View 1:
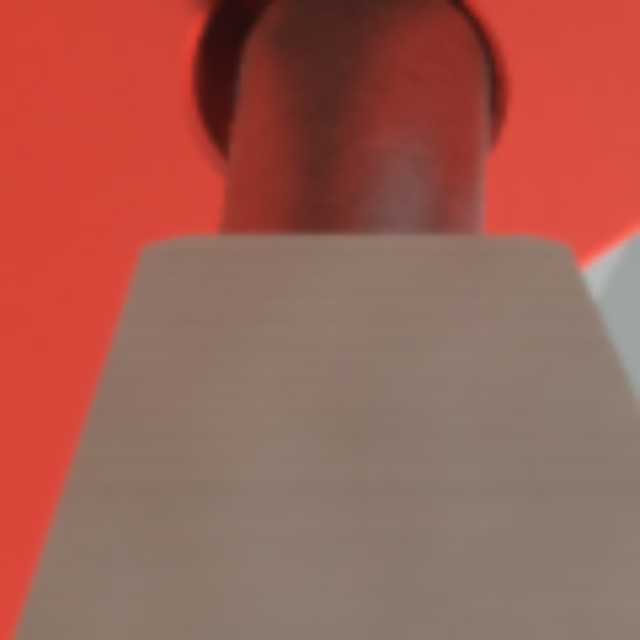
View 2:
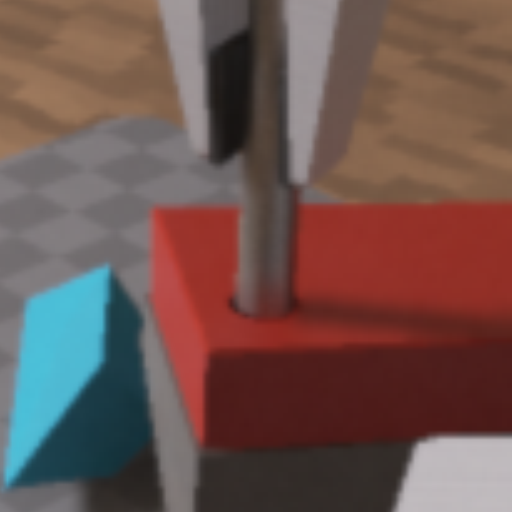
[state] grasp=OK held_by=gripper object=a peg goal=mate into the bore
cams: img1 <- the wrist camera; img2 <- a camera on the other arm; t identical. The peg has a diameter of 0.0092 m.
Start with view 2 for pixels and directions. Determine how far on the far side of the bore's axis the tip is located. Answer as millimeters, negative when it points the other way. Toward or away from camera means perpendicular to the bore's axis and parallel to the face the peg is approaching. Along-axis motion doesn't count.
-0.9
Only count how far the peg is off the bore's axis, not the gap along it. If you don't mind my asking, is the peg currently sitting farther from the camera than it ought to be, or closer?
closer
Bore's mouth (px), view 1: [344, 88]
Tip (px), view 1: [364, 80]
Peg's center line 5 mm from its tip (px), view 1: [359, 150]
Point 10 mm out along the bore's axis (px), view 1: [331, 232]
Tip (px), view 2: [265, 304]
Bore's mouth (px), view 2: [265, 302]
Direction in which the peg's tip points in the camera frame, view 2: [-0.15, 0.84, 0.53]
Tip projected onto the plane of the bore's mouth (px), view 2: [265, 305]
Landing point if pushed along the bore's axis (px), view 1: [365, 78]
